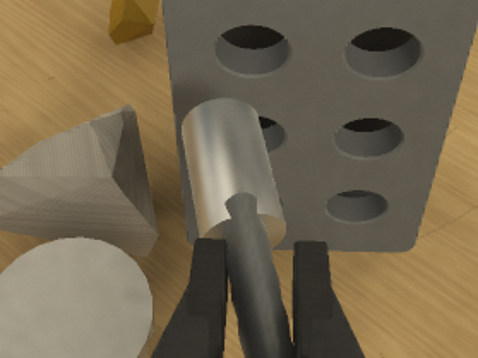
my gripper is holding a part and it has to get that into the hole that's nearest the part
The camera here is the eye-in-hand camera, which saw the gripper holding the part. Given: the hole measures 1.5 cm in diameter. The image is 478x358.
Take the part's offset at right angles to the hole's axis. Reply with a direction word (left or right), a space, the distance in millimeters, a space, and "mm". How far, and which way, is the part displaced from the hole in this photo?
left 6 mm

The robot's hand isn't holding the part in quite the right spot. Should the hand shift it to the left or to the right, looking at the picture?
It should shift it to the right.

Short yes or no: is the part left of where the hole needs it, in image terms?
Yes

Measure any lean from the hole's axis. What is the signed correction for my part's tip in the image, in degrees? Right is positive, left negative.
12°

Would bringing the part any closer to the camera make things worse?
No
